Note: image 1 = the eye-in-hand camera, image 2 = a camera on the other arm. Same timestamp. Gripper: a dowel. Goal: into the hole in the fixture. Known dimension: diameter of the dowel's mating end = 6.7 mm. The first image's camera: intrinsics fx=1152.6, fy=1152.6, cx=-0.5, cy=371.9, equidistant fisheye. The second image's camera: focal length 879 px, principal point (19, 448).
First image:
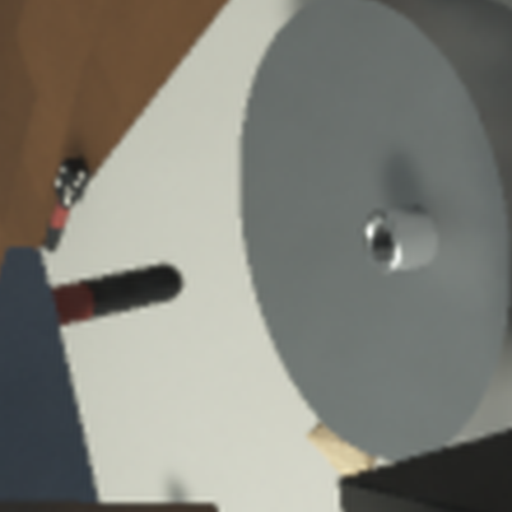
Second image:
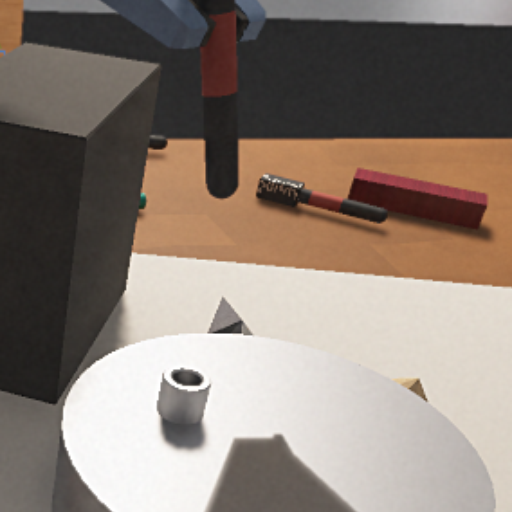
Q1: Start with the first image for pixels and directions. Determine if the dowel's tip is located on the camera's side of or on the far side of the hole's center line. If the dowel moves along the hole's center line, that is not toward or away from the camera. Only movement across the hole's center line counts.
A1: camera's side
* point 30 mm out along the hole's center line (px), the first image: (243, 265)
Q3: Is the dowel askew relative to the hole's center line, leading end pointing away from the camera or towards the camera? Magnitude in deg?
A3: away, 13.9°
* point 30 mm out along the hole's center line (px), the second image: (213, 259)
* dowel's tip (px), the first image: (178, 279)
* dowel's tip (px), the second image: (223, 197)
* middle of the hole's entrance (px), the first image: (379, 242)
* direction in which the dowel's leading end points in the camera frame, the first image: [0.85, -0.21, 0.49]
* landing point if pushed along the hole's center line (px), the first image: (382, 244)
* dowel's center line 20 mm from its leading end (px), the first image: (85, 300)
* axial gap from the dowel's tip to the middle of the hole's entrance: 43.4 mm
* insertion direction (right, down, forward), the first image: [0.95, -0.18, 0.26]
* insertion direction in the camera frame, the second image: [-0.07, 0.79, 0.60]
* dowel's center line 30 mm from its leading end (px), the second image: (218, 40)
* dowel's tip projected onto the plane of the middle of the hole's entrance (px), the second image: (184, 375)
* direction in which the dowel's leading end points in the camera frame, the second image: [0.15, 0.85, 0.51]
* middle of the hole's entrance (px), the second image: (187, 377)
